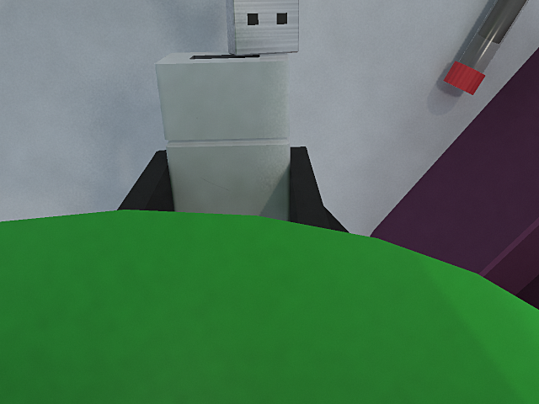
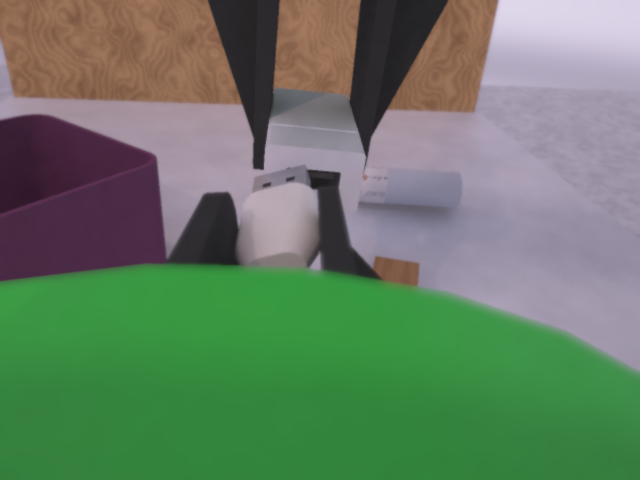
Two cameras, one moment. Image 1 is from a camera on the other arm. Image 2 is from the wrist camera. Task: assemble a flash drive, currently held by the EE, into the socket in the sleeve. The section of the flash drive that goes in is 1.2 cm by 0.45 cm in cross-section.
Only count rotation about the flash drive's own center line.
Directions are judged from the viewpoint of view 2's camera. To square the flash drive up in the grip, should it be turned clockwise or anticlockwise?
clockwise

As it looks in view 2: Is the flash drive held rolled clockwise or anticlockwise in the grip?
anticlockwise

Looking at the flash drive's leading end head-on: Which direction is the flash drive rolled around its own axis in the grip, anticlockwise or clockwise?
clockwise

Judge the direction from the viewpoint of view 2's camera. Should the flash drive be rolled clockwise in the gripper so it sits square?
yes
